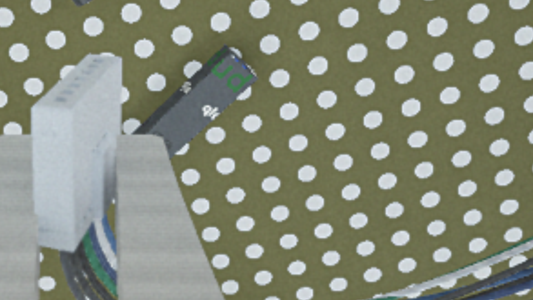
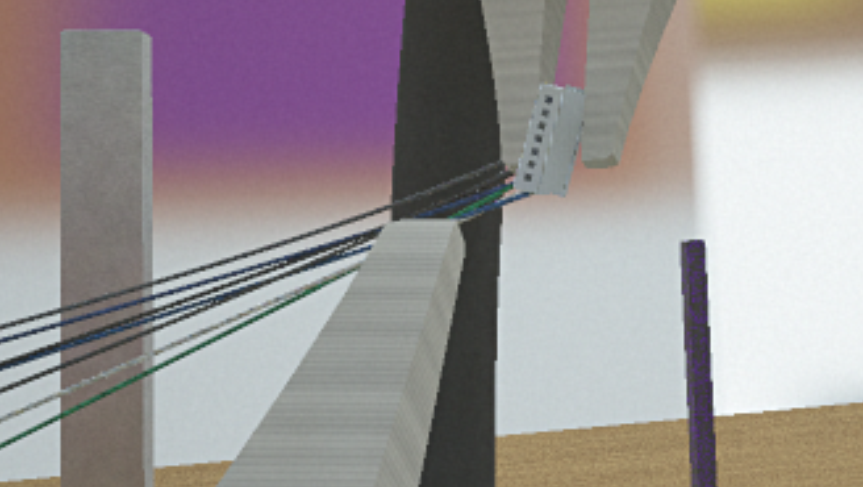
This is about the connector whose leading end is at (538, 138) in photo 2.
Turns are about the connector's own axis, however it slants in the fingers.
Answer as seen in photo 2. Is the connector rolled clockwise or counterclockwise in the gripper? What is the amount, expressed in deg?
Clockwise, 18.9°

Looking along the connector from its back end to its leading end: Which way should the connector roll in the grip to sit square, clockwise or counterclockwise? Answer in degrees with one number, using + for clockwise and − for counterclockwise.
+18.9

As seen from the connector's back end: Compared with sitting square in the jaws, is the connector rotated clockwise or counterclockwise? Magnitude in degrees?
Counterclockwise, 18.9°

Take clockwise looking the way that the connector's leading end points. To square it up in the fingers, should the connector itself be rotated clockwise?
Yes
